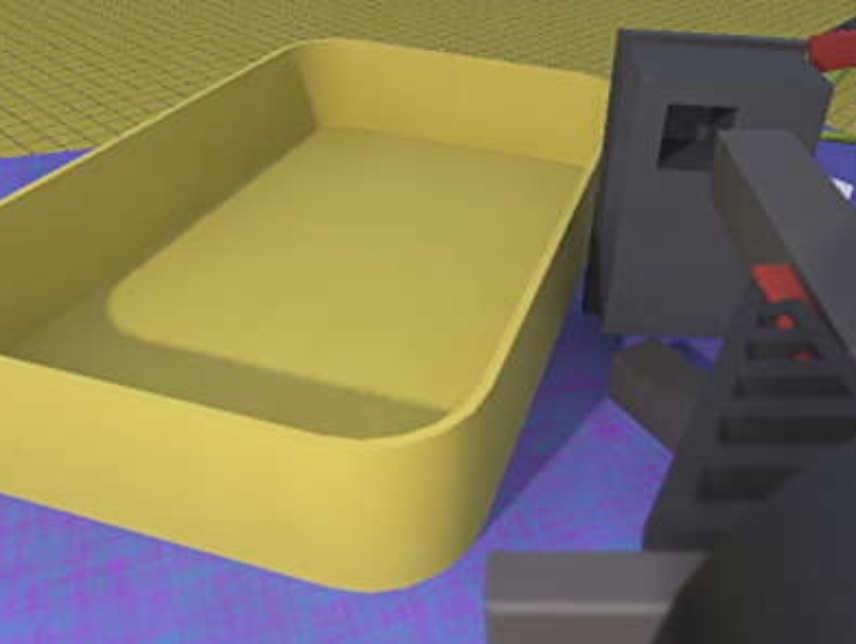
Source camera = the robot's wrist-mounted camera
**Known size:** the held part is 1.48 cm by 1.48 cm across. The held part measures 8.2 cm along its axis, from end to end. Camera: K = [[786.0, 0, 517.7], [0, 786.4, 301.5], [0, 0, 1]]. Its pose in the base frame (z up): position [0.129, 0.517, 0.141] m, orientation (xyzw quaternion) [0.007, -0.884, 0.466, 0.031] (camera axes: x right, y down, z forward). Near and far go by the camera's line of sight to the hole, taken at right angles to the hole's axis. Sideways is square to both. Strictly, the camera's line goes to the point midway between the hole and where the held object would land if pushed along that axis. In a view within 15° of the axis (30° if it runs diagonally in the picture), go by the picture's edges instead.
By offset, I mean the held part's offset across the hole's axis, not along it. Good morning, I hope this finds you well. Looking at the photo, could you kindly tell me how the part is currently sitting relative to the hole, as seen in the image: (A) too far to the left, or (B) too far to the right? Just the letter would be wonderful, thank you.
B
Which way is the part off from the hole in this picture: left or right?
right
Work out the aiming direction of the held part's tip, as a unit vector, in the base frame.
[-0.04, -1.00, -0.06]
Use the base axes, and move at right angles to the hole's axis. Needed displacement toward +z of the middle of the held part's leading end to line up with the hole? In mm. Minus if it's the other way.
-3.8
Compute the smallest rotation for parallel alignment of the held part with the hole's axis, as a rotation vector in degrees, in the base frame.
[-3, 0, 2]
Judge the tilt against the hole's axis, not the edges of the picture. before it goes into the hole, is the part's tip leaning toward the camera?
no
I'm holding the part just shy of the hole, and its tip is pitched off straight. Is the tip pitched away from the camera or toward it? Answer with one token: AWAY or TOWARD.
AWAY
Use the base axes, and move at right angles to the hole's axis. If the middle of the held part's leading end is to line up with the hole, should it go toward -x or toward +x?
+x
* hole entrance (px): [696, 138]
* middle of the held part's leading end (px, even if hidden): [747, 162]
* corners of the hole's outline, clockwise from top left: [667, 103], [737, 107], [722, 172], [656, 169]
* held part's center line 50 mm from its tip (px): [819, 276]
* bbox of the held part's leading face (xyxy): [712, 131, 784, 191]
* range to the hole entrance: 19.5 cm
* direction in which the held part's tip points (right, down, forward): [0.02, -0.51, 0.86]
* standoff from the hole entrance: 20.8 mm
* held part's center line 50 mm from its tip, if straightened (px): [827, 293]
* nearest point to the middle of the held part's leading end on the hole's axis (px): [715, 177]
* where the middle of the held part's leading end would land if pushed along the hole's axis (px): [724, 125]
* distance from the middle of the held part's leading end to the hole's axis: 7.2 mm
